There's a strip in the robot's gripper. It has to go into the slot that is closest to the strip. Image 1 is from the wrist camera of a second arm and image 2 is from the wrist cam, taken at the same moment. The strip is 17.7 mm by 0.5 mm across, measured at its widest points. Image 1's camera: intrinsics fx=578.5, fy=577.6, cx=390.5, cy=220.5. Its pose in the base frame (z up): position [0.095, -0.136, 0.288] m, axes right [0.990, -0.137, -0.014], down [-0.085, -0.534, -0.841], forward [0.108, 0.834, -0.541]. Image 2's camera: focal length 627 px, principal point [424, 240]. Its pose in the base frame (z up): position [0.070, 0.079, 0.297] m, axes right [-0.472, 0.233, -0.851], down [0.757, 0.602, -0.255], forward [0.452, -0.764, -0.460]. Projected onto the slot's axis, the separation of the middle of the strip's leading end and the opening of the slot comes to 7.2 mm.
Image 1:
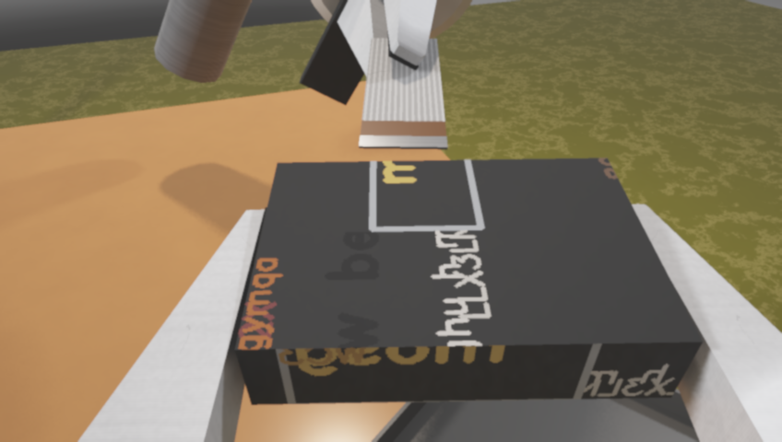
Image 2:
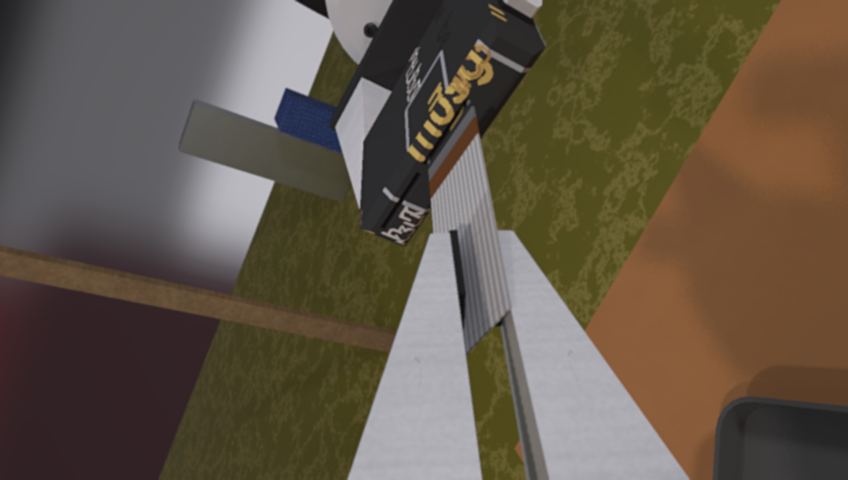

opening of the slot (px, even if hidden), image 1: [417, 173]
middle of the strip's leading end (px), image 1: [403, 147]
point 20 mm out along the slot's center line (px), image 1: [413, 119]
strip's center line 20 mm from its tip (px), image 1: [403, 99]
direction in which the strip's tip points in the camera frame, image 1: [-0.02, 0.65, -0.76]
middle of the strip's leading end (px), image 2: [450, 139]
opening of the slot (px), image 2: [446, 133]
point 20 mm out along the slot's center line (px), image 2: [453, 186]
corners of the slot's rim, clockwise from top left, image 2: [466, 98], [470, 101], [427, 165], [423, 163]
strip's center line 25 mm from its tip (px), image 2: [460, 217]
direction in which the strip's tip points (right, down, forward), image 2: [-0.04, -0.67, 0.74]
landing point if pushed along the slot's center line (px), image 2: [447, 122]
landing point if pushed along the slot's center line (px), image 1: [404, 169]
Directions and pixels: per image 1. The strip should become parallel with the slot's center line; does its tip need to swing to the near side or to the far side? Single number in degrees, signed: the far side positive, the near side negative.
1
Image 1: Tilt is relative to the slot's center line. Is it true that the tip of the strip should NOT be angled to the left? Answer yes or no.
yes
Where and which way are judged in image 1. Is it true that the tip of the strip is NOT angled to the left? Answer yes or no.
no
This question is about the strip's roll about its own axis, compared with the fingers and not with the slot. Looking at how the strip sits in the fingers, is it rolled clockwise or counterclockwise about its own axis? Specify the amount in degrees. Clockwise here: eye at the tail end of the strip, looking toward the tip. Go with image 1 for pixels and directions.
30 degrees clockwise
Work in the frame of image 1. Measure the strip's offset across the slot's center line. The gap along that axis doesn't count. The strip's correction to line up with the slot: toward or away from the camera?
Away
